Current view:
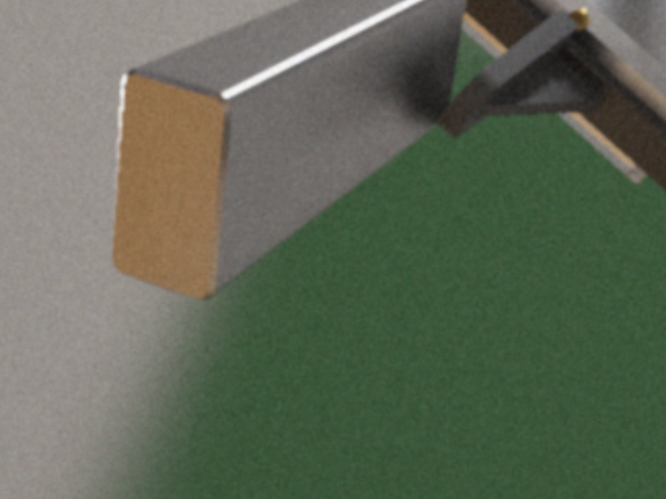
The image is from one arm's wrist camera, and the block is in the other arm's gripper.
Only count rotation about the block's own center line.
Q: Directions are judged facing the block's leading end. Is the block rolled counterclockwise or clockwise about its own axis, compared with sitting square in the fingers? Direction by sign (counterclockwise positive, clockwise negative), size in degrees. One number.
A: 28
